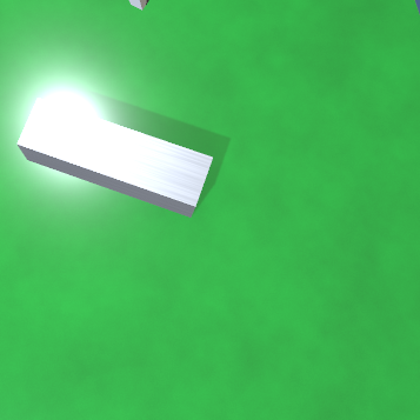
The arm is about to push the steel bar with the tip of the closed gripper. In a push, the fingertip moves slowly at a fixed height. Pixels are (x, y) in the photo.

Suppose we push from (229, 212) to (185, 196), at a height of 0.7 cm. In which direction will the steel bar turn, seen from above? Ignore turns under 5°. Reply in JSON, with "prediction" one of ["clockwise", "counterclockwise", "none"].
{"prediction": "none"}
